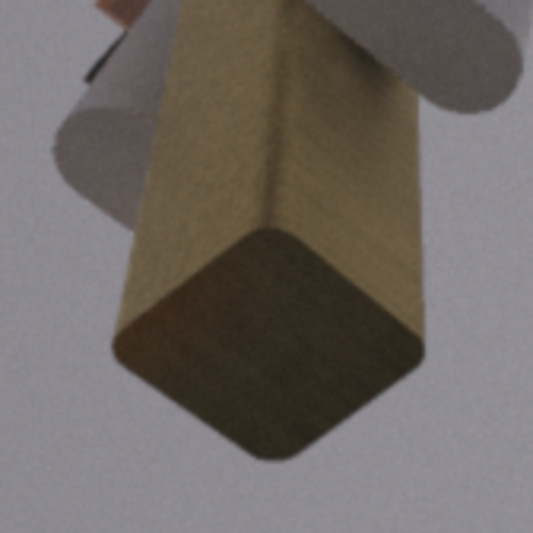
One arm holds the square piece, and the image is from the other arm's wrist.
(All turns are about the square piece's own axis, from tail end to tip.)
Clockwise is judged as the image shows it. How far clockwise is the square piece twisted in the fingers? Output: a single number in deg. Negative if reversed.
+8

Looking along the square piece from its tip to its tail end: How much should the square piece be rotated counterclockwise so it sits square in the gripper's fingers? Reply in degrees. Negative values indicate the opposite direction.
+8

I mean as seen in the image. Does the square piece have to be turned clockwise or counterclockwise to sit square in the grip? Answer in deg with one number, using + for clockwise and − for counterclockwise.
-8

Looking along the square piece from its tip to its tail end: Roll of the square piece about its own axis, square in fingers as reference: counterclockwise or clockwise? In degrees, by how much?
Clockwise, 8°
